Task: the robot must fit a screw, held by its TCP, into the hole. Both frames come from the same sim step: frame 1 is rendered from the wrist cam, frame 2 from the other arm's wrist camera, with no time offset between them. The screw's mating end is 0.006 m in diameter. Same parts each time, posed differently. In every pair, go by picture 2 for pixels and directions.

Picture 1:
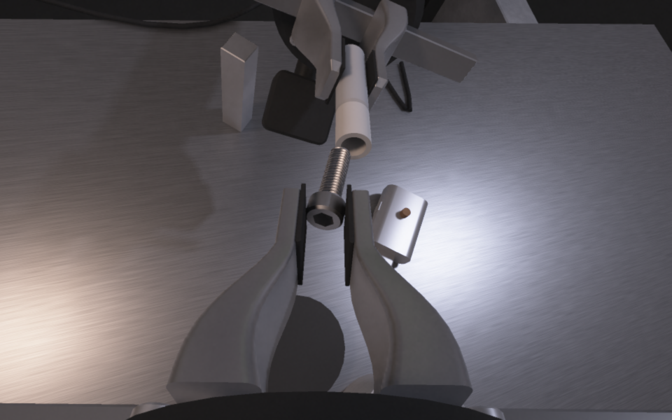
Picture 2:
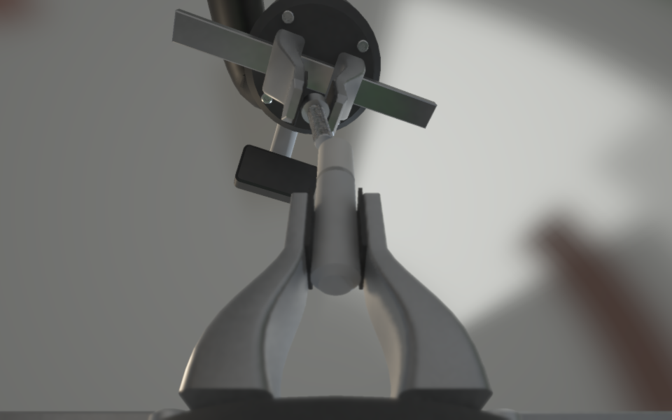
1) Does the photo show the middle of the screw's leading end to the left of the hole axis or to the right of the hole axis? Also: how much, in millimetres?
3.5 mm left

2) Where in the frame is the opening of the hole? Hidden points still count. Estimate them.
(335, 152)

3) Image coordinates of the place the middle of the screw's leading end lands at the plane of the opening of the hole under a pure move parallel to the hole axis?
(323, 148)

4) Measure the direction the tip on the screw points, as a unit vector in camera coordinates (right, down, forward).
[0.18, 0.68, -0.71]

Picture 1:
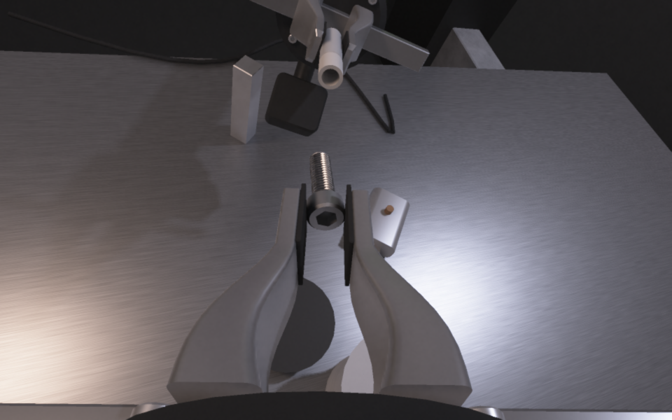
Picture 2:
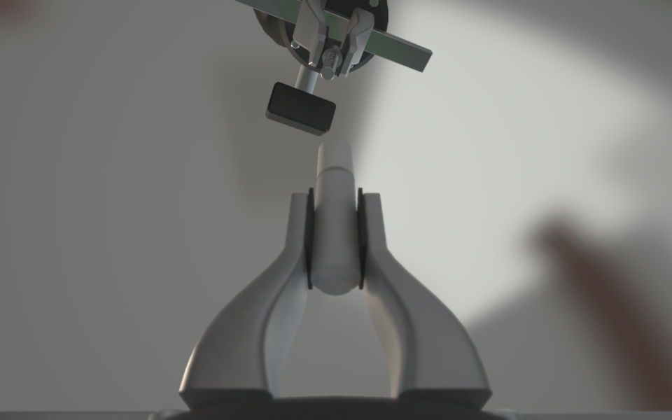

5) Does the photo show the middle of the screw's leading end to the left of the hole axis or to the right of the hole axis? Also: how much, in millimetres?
3.4 mm left

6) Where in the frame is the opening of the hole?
(335, 152)

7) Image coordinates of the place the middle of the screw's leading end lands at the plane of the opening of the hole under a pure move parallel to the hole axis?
(324, 156)

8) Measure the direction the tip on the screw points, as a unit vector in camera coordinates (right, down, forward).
[-0.10, 0.65, -0.75]
